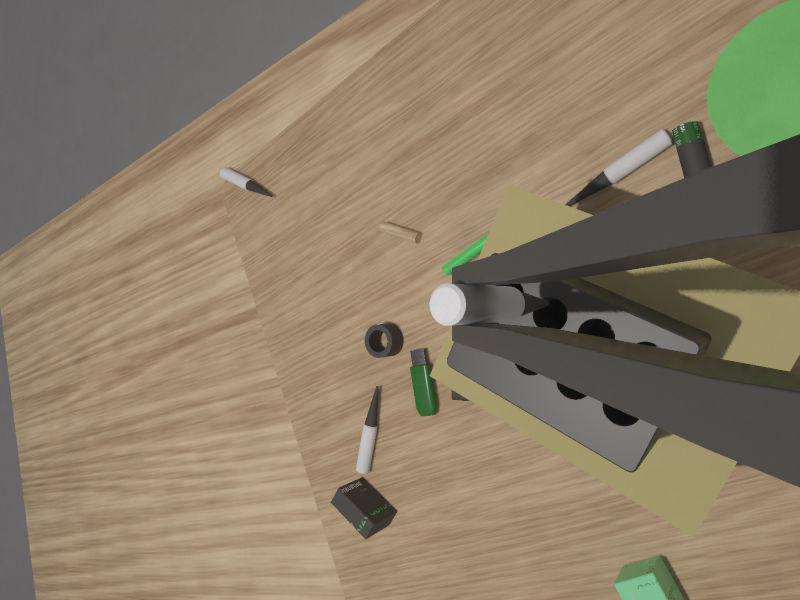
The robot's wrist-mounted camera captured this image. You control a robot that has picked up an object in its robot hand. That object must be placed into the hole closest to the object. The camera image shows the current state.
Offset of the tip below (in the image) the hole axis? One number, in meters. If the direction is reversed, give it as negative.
-0.004
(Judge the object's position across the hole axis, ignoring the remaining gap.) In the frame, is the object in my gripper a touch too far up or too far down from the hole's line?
up
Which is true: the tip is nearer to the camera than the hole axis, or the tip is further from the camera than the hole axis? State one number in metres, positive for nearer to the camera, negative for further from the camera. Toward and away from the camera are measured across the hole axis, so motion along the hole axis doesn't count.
-0.001
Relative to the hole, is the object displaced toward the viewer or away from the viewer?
Away from the viewer
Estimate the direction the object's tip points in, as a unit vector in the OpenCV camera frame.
[0.59, 0.00, 0.81]
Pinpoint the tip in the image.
(546, 303)
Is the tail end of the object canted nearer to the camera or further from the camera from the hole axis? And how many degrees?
Further, 3°
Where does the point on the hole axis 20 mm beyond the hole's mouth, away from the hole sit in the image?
(531, 316)
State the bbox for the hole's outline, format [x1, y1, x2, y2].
[532, 297, 567, 332]
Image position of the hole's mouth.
(549, 314)
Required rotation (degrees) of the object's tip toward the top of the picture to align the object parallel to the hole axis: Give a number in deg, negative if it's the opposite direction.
0
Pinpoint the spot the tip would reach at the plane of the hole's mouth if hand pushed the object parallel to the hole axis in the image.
(546, 303)
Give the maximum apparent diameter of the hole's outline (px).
36 px
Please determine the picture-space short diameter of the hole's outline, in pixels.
35 px
